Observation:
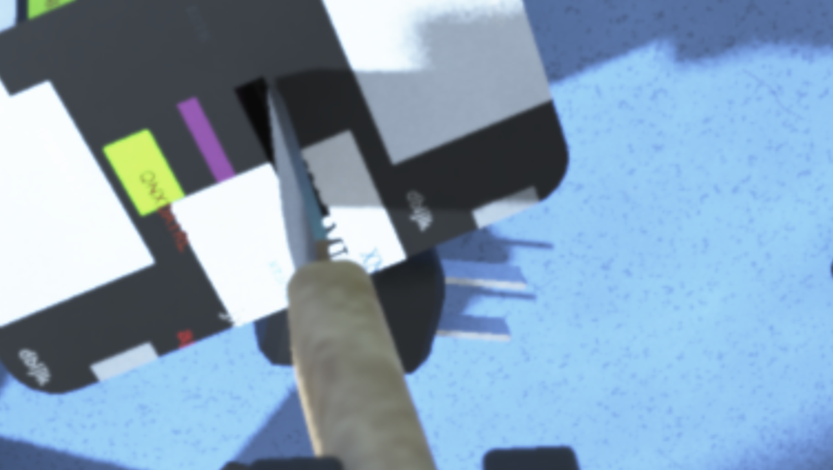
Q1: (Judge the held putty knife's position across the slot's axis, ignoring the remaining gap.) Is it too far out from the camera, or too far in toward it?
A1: Too far in toward the camera, 2.7 mm.
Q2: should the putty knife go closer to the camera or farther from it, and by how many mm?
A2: farther from the camera, 2.7 mm
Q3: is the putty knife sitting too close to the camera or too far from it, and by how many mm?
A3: too close to the camera, 2.7 mm
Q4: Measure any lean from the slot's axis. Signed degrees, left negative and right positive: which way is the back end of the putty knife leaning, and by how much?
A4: +2°
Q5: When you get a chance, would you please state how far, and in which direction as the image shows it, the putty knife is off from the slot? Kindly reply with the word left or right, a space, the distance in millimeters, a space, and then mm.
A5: left 0.6 mm
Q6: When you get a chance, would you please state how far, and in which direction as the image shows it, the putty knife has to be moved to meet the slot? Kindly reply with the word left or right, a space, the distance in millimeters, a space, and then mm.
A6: right 0.6 mm
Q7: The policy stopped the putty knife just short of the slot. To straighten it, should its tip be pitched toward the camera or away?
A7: Its tip should be pitched toward the camera.
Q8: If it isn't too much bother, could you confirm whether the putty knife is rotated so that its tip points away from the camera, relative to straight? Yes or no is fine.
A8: Yes
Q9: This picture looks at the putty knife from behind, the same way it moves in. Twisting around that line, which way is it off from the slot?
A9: Clockwise.
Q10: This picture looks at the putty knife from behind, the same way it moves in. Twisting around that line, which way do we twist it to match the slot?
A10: Counterclockwise.
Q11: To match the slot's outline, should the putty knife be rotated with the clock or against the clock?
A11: against
